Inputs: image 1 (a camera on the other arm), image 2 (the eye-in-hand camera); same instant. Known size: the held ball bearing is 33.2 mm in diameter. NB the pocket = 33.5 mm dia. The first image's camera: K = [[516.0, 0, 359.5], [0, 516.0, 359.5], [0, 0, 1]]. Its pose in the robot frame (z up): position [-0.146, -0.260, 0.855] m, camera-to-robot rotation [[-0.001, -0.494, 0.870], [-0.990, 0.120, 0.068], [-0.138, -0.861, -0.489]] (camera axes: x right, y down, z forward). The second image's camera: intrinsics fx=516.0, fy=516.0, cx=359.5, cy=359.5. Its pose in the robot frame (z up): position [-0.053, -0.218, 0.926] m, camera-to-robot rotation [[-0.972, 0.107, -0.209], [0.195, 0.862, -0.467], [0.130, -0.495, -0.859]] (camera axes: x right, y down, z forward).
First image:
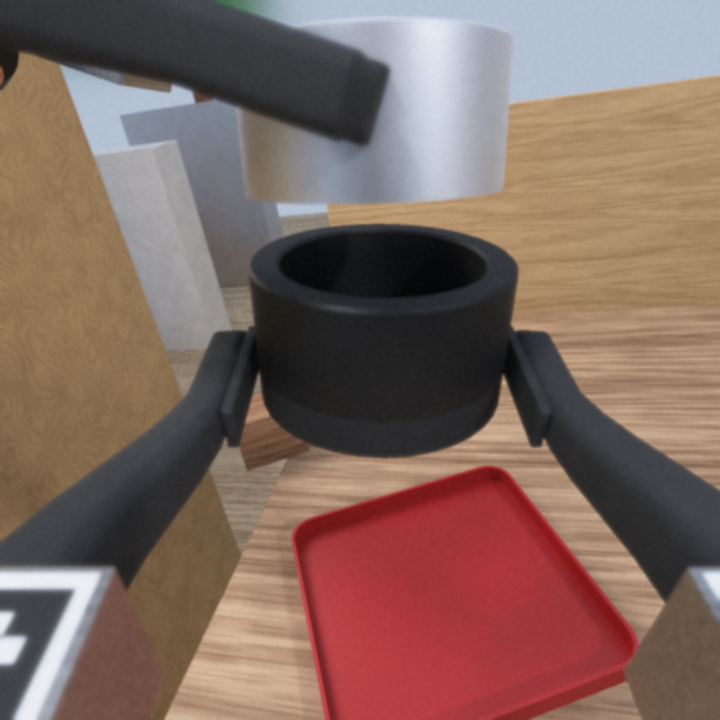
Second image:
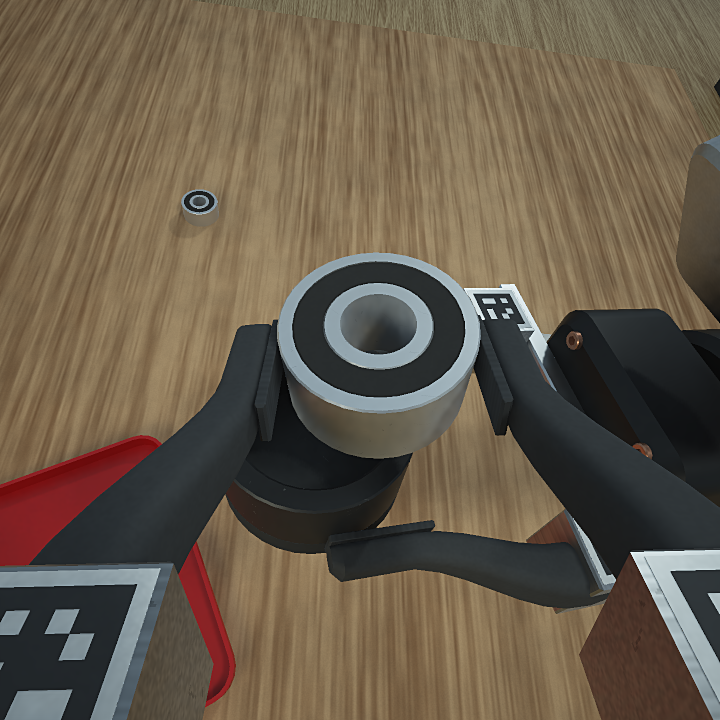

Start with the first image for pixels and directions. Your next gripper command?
Swing the held ball bearing's tail end 2° right and 7° closer to the camera, pivoting on its leading end. Shift the held ball bearing 1 mm right and 11 mm farther from the camera. Then slide it straight in.
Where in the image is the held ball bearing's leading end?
(373, 190)
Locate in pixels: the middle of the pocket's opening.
(382, 257)
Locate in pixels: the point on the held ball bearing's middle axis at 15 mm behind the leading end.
(370, 60)
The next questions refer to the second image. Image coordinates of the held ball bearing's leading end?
(376, 376)
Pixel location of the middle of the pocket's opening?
(316, 411)
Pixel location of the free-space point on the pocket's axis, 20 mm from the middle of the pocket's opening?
(319, 351)
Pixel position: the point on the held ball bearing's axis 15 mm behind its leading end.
(378, 327)
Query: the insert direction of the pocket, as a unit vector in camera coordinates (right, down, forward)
[-0.10, 0.61, 0.79]
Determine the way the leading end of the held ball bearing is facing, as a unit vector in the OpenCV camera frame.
[0.01, 0.57, 0.82]
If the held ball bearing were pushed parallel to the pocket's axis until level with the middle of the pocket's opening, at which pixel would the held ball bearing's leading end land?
(369, 412)
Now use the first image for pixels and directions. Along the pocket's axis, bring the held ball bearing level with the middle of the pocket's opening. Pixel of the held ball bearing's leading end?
(372, 281)
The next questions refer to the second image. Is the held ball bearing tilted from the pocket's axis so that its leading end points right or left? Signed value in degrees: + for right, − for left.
+6
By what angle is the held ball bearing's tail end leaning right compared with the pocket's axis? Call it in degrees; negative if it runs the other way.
-6
